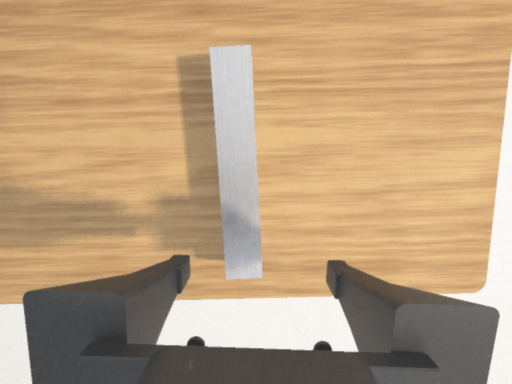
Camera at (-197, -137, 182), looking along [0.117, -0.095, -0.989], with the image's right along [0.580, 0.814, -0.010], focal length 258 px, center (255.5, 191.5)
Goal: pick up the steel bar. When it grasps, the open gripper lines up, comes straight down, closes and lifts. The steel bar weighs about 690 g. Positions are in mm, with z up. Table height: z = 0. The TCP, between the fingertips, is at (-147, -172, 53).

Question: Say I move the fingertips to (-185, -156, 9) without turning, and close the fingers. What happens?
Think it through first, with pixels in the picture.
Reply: Open fingertips: (191, 182) and (298, 185)
Their height above the table: 9 mm
Way in: clear.
The fingers overlap it by 18 mm from their tips.
Width at the pads: 23 mm
Once gripped, the pads press on it about 5° from head-on.
Weight: about 690 g
Center of mass: (239, 168), 11 mm horizontally from the middle of where it's gripped
The pads can hold that.
Answer: It's held firmly, and lifts cleanly.

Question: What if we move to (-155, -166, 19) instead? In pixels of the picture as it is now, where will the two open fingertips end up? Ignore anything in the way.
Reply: (203, 231) and (313, 234)

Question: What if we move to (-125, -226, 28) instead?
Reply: (156, 320) and (266, 324)
